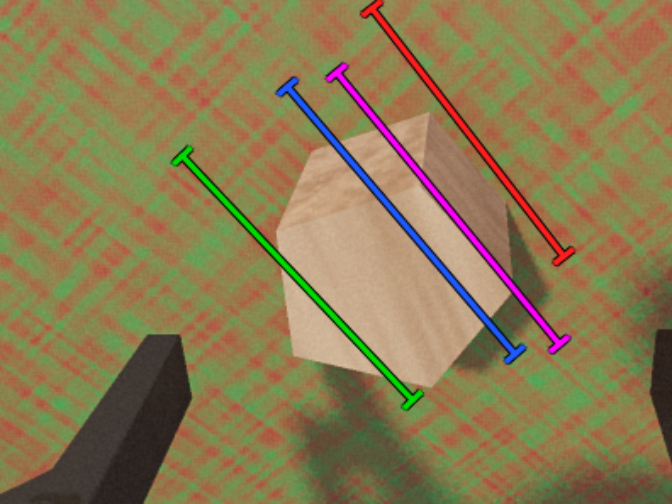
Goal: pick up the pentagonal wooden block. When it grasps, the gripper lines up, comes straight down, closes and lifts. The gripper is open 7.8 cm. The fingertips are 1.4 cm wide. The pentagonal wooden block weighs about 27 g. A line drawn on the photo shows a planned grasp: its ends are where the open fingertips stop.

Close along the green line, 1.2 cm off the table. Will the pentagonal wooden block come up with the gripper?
No
